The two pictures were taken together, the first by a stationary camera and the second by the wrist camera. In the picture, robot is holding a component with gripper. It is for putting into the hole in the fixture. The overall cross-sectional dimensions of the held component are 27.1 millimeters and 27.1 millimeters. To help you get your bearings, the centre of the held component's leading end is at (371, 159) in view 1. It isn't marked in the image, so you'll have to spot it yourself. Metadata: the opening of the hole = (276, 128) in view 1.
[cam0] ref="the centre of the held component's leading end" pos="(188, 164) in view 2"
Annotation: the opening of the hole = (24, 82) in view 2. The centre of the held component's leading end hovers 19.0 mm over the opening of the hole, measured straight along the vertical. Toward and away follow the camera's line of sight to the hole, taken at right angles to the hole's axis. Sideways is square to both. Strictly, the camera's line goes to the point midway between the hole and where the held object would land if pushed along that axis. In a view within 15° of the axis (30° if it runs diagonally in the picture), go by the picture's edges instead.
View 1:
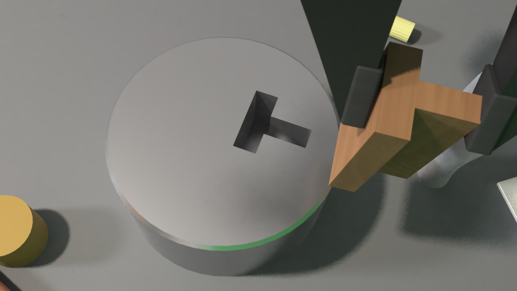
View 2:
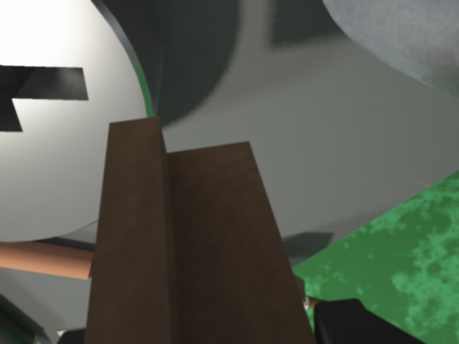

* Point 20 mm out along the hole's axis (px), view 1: (280, 103)
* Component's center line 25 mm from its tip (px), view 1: (395, 135)
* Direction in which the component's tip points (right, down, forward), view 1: [-0.09, 0.31, 0.95]
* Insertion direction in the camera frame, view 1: [-0.03, 0.41, 0.91]
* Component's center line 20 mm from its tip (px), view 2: (198, 237)
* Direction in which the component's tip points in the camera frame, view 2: [-0.17, -0.68, 0.71]
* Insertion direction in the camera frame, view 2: [-0.09, -0.63, 0.77]
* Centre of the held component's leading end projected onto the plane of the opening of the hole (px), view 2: (188, 119)
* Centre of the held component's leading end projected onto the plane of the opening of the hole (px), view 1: (360, 178)
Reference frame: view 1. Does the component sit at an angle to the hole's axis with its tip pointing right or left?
Left
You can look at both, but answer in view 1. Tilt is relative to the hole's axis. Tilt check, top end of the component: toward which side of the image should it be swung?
Left
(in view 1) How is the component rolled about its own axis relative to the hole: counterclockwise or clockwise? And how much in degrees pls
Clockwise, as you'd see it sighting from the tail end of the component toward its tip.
7.4 degrees counterclockwise
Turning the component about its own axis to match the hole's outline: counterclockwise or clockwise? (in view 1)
Clockwise
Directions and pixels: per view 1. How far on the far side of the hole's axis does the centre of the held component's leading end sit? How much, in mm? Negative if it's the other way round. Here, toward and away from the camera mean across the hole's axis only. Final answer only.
-9.3
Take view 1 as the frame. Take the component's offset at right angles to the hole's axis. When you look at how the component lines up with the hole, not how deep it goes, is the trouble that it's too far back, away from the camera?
No
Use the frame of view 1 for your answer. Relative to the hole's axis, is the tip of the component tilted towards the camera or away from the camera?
Away
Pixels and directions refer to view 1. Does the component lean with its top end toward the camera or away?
toward
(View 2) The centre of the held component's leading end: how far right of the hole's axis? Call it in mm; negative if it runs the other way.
38.5
